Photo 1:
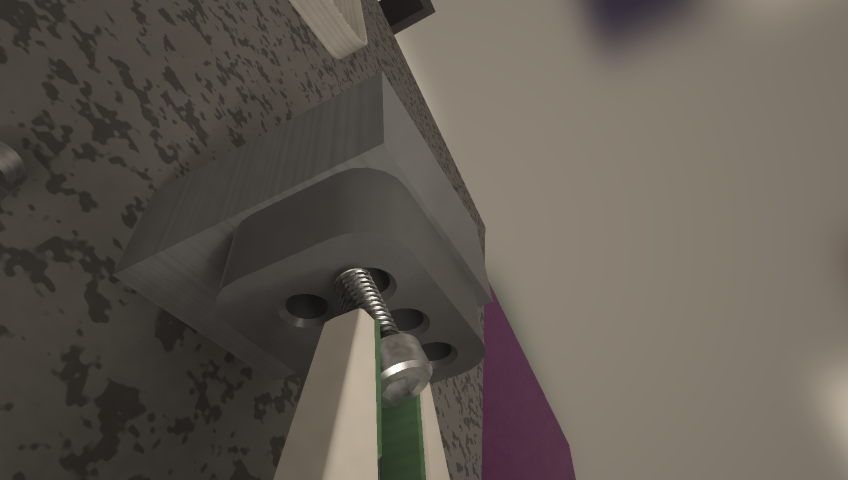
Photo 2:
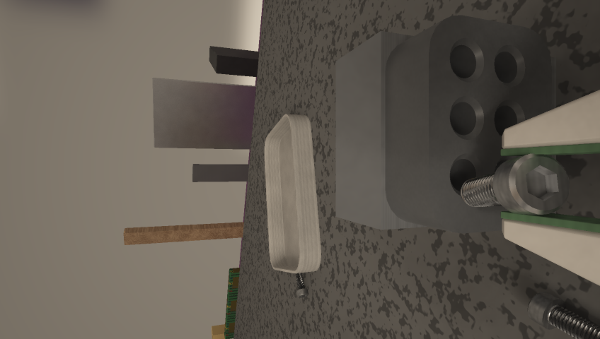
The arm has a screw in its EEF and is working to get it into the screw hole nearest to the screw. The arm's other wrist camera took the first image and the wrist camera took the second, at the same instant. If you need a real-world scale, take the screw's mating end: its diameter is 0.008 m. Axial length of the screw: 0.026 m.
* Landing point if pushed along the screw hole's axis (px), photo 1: (352, 275)
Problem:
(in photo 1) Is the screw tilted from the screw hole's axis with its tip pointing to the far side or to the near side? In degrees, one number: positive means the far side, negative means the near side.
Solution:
+3.3
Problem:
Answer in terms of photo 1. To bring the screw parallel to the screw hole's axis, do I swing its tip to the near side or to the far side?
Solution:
Near side
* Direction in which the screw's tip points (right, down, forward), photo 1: [-0.41, -0.63, 0.66]
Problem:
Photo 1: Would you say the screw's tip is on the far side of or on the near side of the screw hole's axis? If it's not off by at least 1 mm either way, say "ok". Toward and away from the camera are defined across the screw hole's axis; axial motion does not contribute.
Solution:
Near side
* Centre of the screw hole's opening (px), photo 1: (368, 286)
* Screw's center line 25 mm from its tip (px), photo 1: (398, 380)
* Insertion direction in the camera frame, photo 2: [-0.34, 0.00, 0.94]
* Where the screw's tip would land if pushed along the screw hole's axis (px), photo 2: (470, 192)
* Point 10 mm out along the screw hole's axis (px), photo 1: (367, 325)
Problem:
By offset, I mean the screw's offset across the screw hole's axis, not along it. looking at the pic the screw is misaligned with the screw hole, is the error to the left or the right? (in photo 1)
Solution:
to the left
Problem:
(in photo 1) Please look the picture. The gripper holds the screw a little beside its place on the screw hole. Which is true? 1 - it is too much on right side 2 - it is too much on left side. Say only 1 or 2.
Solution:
2
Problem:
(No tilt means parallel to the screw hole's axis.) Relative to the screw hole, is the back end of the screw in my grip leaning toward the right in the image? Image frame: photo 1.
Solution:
Yes
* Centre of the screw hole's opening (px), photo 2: (467, 175)
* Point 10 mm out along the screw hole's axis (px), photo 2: (498, 176)
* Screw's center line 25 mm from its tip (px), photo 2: (537, 183)
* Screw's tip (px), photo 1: (352, 280)
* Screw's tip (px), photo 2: (474, 192)
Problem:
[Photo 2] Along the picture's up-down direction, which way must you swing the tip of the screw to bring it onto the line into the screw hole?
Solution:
Upward
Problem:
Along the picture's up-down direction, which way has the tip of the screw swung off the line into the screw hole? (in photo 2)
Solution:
Downward
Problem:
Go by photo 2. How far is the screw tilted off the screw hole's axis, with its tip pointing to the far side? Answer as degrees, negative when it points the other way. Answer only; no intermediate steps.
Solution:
+18.9
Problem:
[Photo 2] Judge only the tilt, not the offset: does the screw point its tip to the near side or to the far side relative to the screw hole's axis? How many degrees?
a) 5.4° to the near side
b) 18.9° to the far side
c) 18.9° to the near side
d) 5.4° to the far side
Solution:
b
